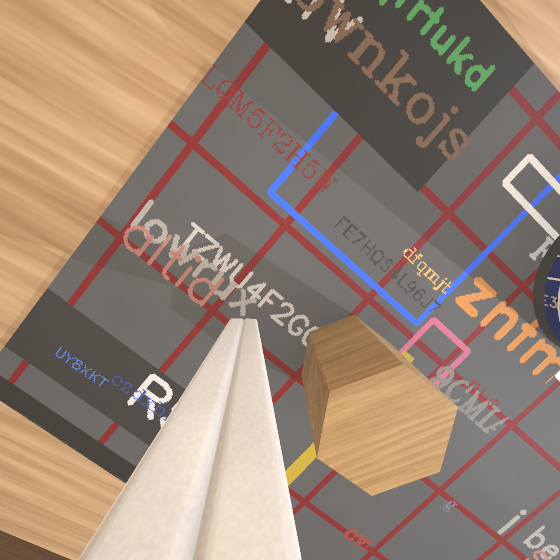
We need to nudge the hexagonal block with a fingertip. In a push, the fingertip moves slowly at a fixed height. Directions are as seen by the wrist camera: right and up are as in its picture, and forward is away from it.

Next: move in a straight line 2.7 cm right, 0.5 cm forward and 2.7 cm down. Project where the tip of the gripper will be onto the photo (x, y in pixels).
[322, 402]

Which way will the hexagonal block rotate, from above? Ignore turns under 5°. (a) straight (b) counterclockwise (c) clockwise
b
